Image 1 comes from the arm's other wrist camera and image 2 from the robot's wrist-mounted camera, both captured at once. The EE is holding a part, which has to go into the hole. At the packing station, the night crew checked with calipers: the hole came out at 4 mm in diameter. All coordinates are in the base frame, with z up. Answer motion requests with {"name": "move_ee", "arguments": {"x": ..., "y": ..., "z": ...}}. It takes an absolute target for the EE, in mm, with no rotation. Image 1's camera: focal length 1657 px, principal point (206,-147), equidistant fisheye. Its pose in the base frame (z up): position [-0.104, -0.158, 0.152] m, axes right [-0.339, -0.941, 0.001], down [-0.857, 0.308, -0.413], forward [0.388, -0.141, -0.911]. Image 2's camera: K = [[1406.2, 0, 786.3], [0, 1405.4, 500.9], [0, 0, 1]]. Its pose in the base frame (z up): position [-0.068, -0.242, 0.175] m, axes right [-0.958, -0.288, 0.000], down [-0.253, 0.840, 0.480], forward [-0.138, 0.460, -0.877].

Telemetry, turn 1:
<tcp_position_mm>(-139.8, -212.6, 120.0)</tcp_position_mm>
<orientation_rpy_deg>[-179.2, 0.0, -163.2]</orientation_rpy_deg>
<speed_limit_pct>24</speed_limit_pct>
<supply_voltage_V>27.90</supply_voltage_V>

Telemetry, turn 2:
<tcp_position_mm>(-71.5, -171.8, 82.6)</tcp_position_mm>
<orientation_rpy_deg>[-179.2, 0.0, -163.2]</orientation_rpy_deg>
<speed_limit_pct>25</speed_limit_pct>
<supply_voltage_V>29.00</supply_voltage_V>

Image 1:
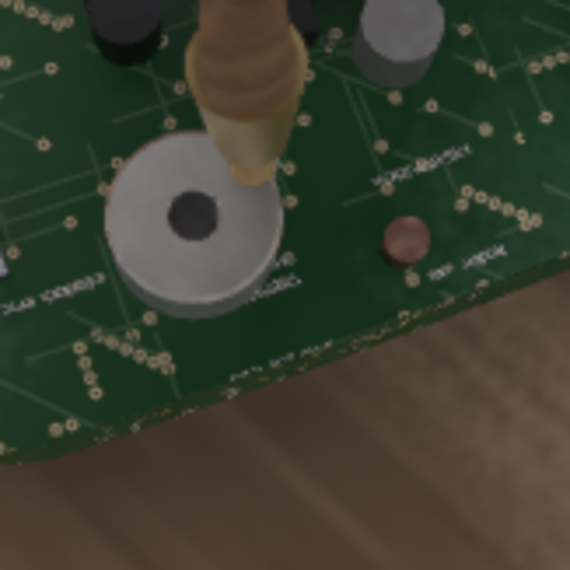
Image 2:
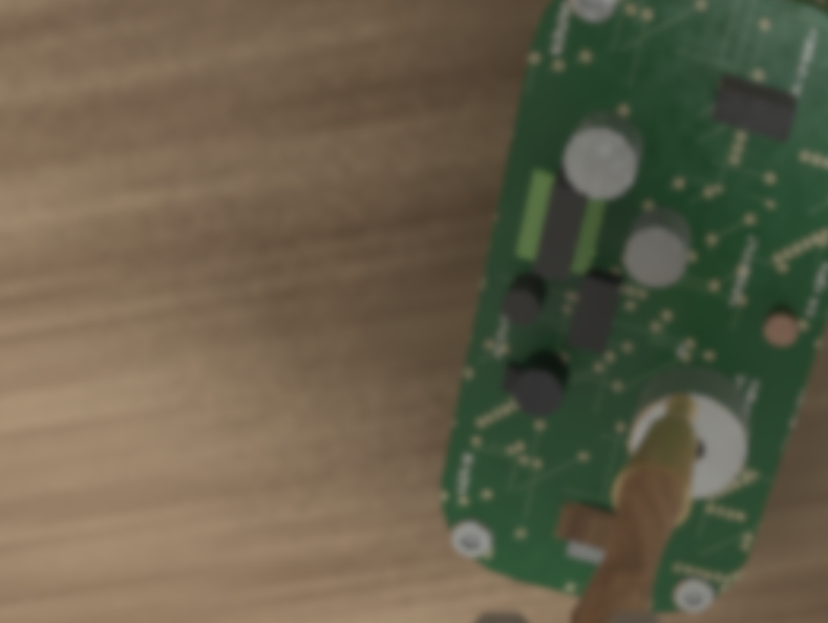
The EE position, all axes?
(-71.5, -171.8, 82.6)
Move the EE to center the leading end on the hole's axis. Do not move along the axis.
{"name": "move_ee", "arguments": {"x": -73.6, "y": -166.2, "z": 82.6}}
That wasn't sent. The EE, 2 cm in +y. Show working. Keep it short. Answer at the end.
Now at (-71.5, -171.8, 82.6)
Move by (0.0, 20.0, 0.0)
x: -71.5 + 0.0 = -71.5
y: -171.8 + 20.0 = -151.8
z: 82.6 + 0.0 = 82.6
Answer: {"name": "move_ee", "arguments": {"x": -71.5, "y": -151.8, "z": 82.6}}
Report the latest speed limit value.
25%
